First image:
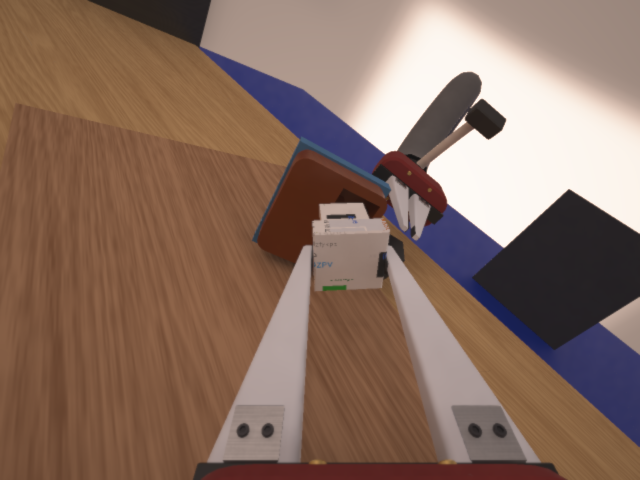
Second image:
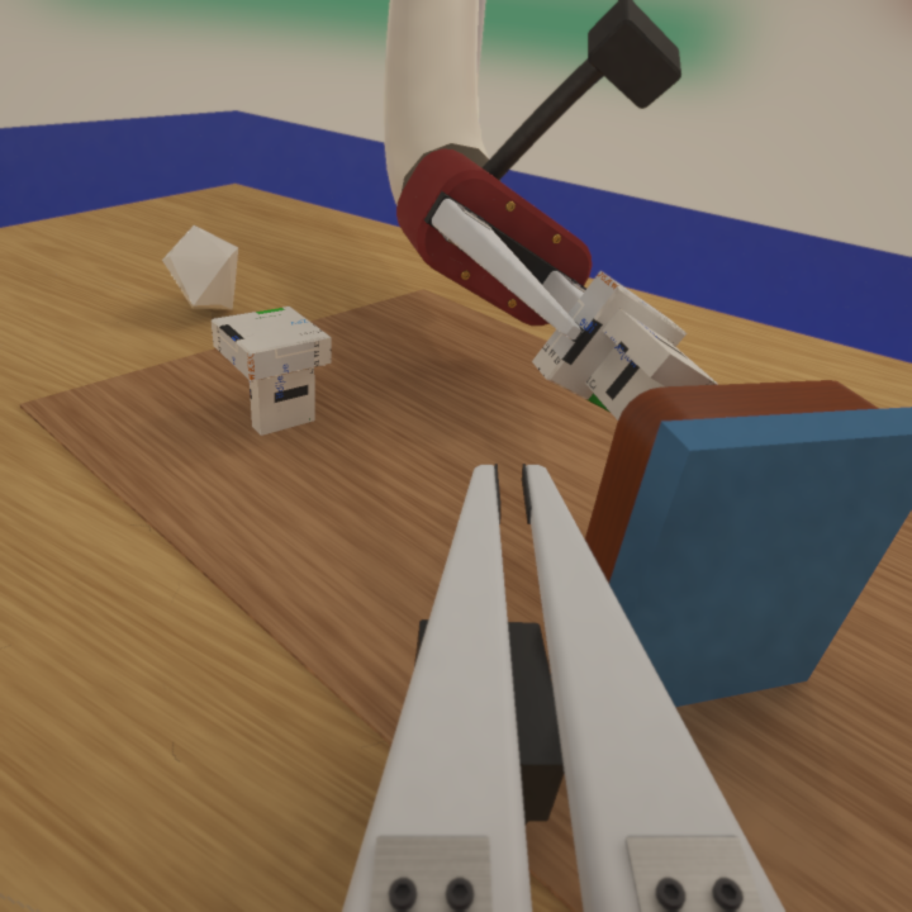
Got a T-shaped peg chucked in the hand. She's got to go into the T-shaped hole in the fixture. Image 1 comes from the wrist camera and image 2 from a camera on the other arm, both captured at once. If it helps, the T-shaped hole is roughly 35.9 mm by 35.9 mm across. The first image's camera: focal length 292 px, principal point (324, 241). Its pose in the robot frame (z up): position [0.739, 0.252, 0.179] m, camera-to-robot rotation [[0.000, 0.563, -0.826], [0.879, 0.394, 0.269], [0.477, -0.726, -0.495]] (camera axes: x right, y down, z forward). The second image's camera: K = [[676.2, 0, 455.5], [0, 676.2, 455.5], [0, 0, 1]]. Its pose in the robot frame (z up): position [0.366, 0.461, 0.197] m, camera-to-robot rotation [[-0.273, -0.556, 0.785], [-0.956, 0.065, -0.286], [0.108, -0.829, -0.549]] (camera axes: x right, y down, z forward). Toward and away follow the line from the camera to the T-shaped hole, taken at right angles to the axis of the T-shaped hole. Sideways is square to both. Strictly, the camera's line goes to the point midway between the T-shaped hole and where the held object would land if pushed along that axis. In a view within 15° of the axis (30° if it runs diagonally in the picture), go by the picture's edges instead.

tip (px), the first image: (340, 222)
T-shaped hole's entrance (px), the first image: (350, 214)
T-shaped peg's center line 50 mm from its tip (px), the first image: (349, 261)
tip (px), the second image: (666, 405)
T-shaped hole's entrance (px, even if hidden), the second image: (673, 457)
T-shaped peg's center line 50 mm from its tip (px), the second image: (602, 340)
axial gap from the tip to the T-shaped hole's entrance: 28 mm
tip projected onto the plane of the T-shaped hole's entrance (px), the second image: (711, 447)
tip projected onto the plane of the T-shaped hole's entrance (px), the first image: (338, 205)

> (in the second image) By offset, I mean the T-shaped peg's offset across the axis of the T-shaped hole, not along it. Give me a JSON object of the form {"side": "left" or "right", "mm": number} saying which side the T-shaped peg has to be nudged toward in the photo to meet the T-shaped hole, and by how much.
{"side": "left", "mm": 11}

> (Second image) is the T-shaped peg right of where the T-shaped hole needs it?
yes

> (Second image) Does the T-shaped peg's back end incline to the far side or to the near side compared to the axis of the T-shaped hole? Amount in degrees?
near side, 4°

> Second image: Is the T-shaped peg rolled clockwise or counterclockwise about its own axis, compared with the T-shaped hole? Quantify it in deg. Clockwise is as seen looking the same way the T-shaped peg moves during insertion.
counterclockwise, 28°

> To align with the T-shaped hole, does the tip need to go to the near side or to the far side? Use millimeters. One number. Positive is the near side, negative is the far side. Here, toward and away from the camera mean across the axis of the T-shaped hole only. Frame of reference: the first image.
-10
